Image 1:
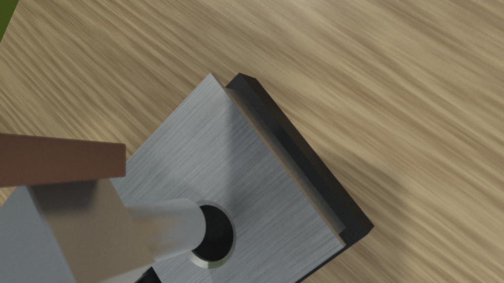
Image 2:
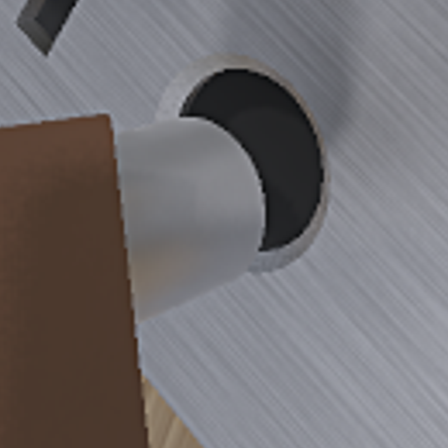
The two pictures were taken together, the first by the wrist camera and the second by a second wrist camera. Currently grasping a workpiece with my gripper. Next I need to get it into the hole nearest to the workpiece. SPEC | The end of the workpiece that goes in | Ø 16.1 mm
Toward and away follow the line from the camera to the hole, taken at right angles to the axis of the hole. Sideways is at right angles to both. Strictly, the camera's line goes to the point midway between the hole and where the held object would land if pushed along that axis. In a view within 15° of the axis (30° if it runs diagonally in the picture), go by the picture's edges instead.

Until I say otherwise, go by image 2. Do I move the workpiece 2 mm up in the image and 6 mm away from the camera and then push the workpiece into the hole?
No. Swing the workpiece's rear end 2° down in the image and 2° away from the camera, pivoting on its tip. Then make that move, and push it straight in.
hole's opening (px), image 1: [206, 234]
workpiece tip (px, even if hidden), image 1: [188, 223]
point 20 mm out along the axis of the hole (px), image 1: [169, 248]
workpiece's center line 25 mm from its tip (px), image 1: [128, 238]
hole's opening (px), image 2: [237, 163]
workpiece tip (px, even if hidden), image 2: [208, 198]
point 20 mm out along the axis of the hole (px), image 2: [98, 217]
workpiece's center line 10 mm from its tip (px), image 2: [135, 223]
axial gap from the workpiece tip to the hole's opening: 12 mm
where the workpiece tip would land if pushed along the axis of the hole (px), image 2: [283, 167]
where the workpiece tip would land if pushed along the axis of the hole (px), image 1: [208, 217]
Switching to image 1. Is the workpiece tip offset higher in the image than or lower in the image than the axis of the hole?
higher
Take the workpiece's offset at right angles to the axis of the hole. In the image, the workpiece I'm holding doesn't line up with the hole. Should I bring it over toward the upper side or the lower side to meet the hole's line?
lower
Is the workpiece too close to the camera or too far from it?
Too close
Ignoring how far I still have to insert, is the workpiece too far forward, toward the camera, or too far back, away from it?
It's too far forward.
